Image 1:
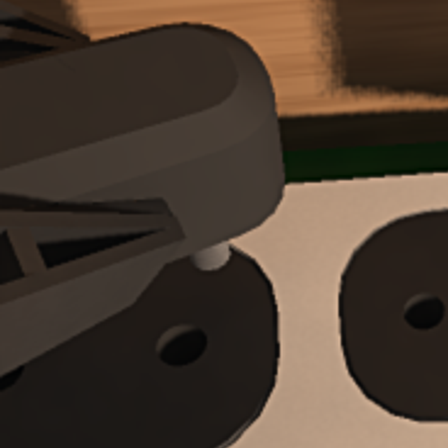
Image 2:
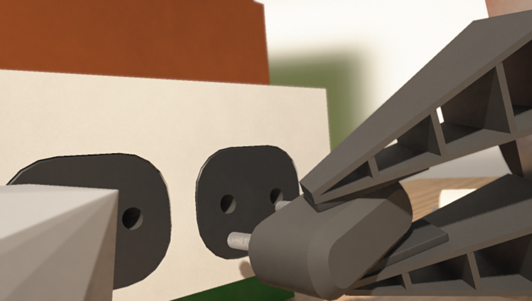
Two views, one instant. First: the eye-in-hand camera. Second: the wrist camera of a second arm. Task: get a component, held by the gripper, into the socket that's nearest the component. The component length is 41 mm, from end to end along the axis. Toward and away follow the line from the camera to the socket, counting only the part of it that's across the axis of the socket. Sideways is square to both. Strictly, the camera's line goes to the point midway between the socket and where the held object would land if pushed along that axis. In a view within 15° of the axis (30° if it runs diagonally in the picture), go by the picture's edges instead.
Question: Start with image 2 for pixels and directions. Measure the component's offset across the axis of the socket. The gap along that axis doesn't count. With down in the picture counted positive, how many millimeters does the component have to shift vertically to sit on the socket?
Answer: -6.7 mm
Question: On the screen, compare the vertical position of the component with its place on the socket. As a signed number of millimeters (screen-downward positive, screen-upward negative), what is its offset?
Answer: +6.7 mm
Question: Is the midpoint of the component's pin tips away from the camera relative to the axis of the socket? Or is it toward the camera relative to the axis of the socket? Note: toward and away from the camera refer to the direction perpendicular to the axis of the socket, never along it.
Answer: Toward
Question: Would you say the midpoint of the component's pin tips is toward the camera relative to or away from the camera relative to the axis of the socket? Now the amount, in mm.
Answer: Toward, 3.3 mm
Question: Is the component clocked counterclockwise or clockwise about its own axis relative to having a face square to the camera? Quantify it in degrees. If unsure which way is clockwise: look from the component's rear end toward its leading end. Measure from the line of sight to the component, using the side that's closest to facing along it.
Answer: Counterclockwise, 32°
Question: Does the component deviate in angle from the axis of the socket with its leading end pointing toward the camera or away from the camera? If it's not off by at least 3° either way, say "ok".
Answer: ok
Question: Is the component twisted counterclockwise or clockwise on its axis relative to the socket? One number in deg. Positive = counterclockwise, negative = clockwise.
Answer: 20
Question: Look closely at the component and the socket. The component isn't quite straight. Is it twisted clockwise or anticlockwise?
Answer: anticlockwise
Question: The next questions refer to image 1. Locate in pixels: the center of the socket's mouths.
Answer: (91, 357)
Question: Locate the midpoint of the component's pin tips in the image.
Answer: (126, 288)
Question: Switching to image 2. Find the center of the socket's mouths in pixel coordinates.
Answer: (253, 200)
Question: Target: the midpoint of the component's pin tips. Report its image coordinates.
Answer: (257, 223)
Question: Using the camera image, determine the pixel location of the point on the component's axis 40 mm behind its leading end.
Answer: (372, 234)
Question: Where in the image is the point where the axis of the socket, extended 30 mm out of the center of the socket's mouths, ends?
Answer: (328, 203)
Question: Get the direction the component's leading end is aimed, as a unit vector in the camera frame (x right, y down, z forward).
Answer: [-0.65, 0.05, 0.76]
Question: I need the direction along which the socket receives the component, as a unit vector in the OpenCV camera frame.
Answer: [-0.65, 0.06, 0.75]
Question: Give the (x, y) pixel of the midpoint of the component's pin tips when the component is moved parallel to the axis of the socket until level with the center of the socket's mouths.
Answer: (243, 221)
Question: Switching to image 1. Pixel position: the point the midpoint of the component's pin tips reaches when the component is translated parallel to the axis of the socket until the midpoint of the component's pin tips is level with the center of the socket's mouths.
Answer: (136, 307)
